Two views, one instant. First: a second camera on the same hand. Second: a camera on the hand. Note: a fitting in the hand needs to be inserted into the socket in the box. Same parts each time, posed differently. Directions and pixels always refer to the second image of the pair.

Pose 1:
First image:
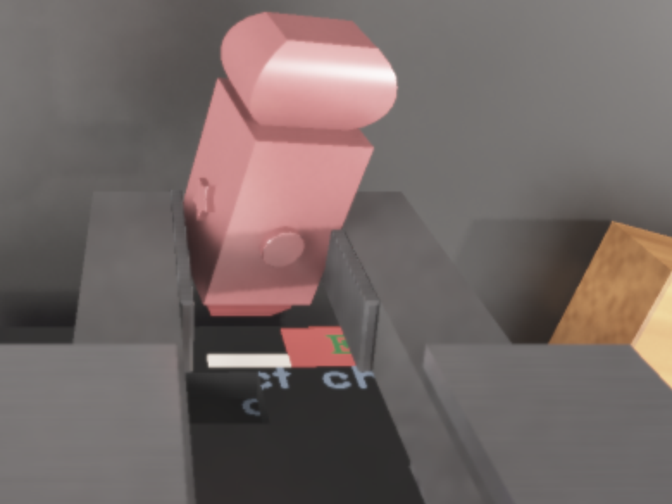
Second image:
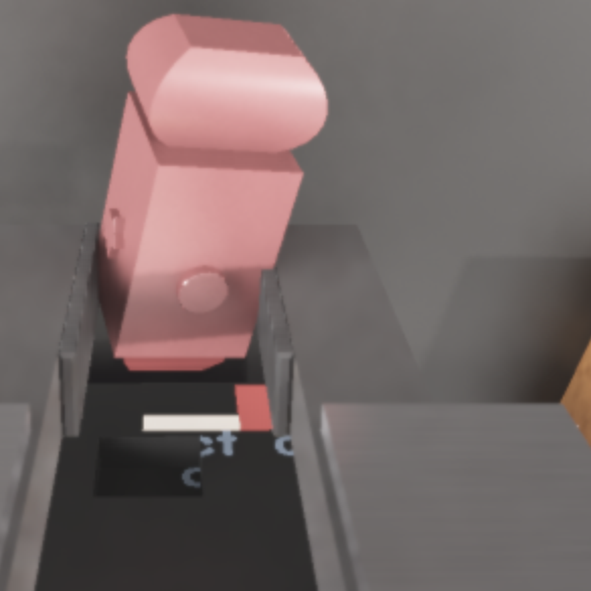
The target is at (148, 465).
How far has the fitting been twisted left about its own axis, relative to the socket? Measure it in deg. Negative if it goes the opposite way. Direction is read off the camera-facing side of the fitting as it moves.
-14.2
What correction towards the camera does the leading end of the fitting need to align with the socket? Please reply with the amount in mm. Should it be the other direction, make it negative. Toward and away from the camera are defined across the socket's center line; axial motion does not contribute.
1.0
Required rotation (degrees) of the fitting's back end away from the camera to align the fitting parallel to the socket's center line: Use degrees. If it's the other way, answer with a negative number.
12.3
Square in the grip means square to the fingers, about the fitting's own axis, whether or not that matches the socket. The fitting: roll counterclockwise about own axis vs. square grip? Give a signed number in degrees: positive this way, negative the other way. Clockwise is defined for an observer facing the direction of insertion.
13.4
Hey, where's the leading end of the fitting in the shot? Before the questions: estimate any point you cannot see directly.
(158, 345)
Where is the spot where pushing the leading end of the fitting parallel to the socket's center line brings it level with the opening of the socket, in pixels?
(159, 461)

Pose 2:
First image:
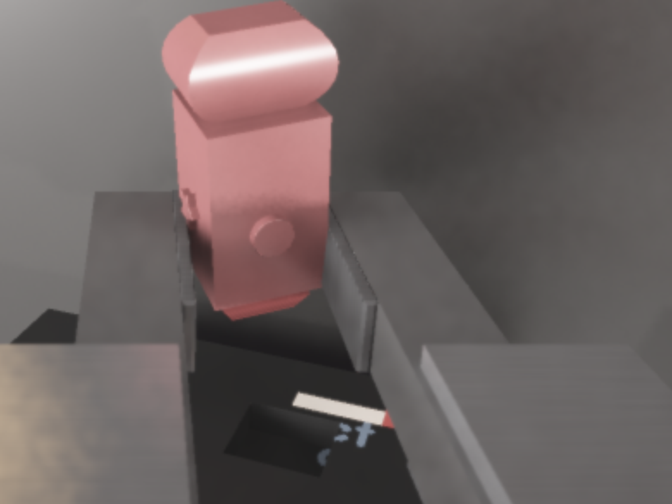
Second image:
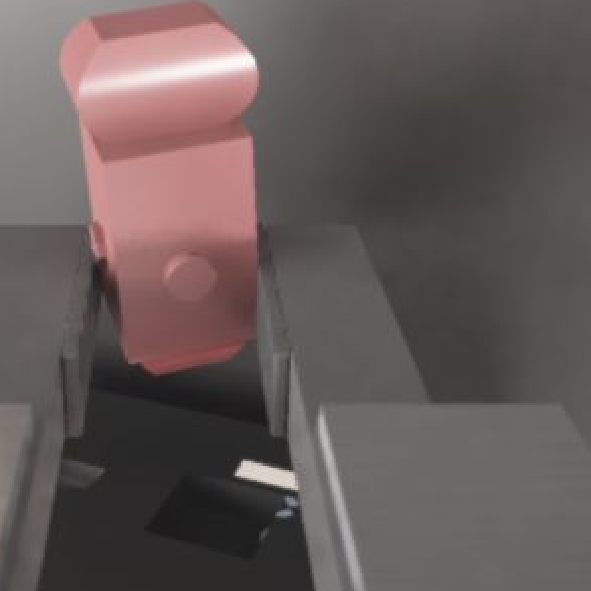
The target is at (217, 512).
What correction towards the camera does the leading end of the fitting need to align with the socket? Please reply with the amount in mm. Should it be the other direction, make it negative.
11.3
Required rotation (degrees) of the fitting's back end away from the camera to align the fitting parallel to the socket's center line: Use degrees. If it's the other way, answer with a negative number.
9.8
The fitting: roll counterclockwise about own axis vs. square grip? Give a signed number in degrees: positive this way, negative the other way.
14.0
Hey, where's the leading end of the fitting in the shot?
(182, 346)
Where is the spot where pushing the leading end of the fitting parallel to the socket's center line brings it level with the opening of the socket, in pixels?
(182, 468)

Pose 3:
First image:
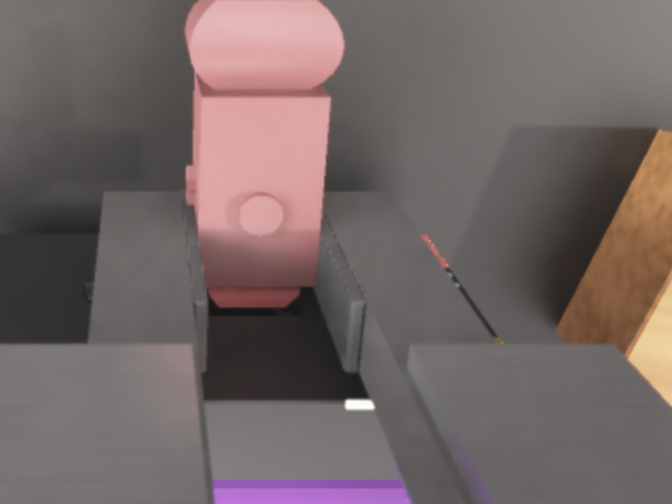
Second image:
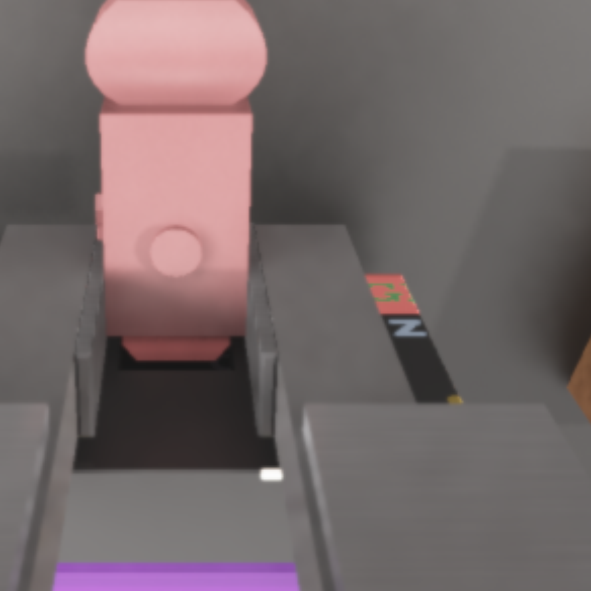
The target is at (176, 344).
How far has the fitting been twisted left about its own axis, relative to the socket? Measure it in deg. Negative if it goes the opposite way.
0.0
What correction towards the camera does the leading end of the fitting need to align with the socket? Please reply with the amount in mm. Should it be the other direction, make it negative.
0.0
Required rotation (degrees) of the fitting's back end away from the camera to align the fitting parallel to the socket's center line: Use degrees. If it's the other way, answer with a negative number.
0.0
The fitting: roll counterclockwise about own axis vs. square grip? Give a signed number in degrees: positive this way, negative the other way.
0.0
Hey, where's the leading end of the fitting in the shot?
(176, 343)
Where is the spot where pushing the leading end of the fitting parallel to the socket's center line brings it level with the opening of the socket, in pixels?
(176, 344)

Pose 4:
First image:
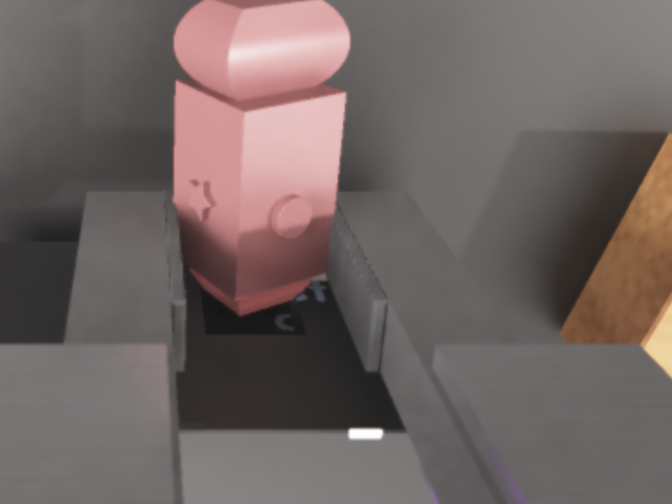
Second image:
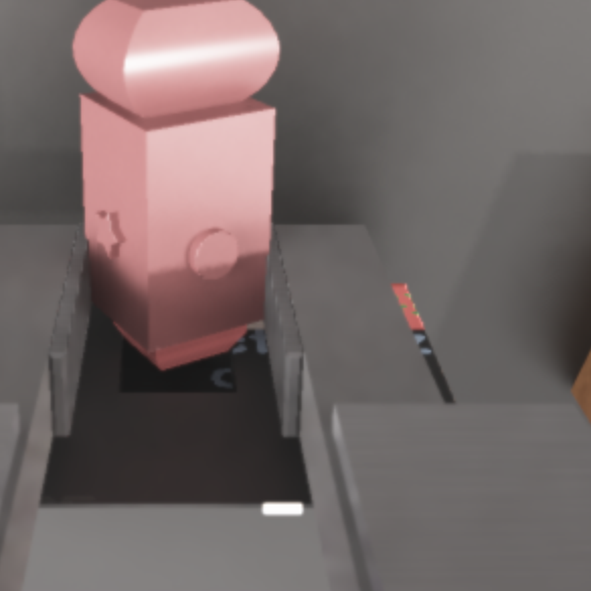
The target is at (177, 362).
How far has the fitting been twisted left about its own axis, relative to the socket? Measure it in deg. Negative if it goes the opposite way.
-30.2
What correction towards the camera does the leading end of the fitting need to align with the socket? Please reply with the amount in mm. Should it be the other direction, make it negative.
3.2
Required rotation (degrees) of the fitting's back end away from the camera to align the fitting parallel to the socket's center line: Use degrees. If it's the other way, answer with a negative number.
0.0
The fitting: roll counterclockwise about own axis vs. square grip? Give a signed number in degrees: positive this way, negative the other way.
30.2
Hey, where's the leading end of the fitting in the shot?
(175, 344)
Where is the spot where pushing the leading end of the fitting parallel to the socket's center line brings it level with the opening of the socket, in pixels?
(175, 351)
